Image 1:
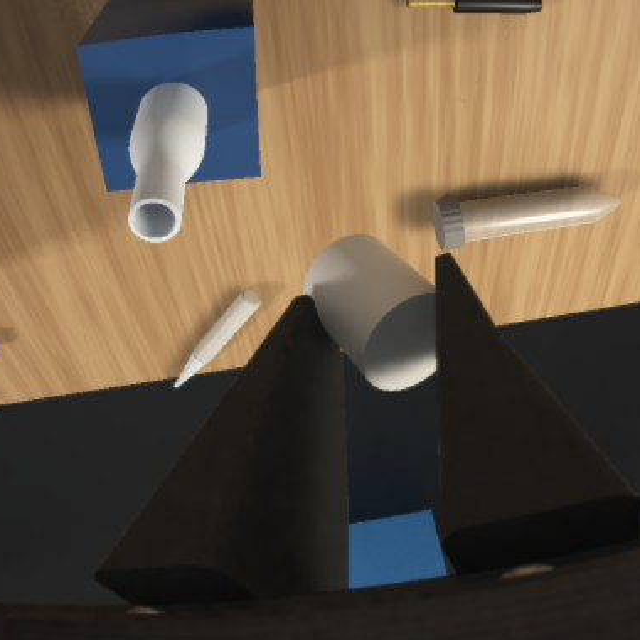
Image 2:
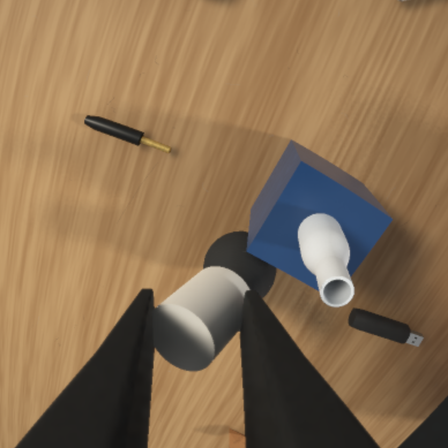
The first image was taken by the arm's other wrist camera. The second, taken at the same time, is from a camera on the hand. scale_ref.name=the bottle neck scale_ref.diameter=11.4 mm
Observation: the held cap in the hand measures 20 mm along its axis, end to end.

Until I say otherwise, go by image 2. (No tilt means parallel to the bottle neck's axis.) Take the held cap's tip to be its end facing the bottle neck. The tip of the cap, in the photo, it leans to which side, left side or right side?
right

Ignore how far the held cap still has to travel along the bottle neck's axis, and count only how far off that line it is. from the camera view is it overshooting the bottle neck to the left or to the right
to the left

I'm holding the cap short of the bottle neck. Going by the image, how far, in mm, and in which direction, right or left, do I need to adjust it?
32.3 mm, right

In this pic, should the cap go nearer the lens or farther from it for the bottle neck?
Farther

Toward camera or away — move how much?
17.1 mm away from the camera.
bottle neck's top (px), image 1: x=154, y=221
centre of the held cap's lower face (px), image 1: x=348, y=278
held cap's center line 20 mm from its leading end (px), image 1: x=412, y=343
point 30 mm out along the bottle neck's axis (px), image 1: x=140, y=324
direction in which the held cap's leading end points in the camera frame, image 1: [-0.47, -0.54, 0.70]
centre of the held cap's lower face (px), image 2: x=222, y=297
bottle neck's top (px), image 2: x=337, y=292
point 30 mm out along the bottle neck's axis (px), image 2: x=351, y=348
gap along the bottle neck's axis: 28.8 mm
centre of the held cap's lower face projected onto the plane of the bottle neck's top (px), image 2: x=231, y=251
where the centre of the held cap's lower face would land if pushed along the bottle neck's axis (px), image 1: x=326, y=186

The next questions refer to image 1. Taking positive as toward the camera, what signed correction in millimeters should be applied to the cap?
-7.1 mm

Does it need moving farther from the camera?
Yes.
